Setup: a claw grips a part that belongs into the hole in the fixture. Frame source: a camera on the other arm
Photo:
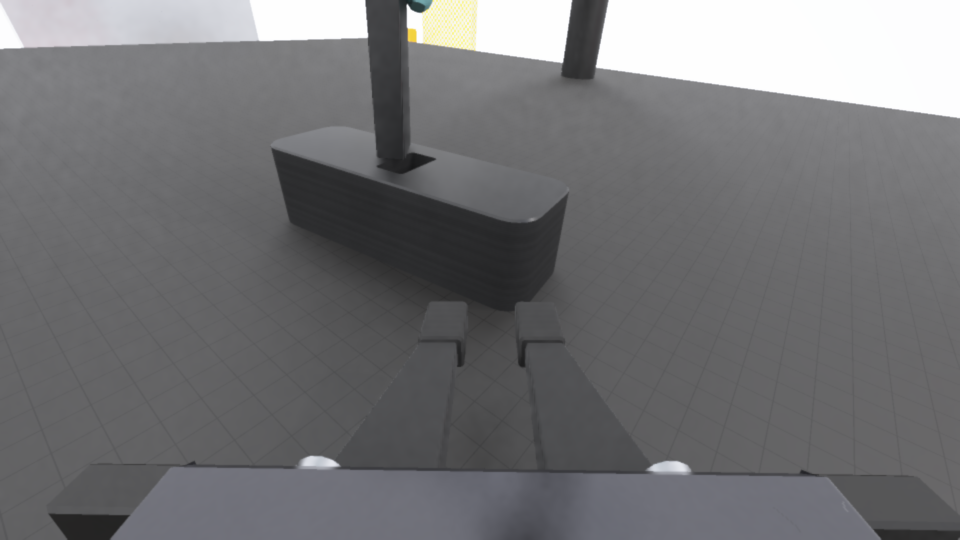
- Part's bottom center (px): (394, 150)
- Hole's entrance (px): (407, 162)
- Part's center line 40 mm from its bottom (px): (388, 24)
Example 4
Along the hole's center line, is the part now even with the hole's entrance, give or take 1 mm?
Yes
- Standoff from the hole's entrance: 0.6 mm
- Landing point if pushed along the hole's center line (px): (394, 151)
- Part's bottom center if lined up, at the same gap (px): (407, 160)
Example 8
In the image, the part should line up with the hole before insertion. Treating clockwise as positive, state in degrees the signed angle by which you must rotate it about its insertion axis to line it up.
+32°
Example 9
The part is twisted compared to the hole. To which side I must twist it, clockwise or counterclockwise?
Clockwise
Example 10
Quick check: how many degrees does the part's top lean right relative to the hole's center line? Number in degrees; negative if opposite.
+1
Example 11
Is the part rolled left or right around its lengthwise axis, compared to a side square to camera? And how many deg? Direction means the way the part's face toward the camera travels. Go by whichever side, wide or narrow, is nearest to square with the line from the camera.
Left, 10°
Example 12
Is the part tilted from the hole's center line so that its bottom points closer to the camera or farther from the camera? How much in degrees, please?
Farther, 1°
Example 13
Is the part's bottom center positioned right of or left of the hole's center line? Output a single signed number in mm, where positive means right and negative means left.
-4.2
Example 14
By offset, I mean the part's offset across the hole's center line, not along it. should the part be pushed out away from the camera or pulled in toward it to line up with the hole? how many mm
pulled in toward the camera, 11.9 mm
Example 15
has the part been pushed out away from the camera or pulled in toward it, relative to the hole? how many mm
pushed out away from the camera, 11.9 mm
